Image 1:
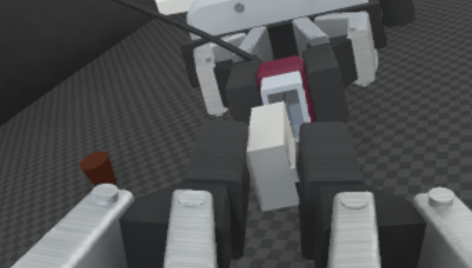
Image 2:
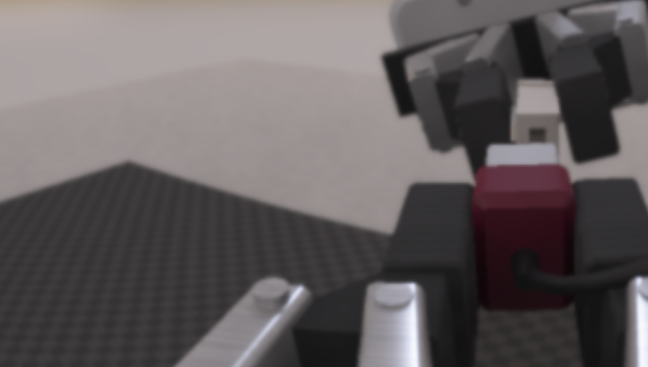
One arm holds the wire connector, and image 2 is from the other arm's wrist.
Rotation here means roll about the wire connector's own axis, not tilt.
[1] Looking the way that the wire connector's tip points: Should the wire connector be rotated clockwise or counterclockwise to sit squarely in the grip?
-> clockwise
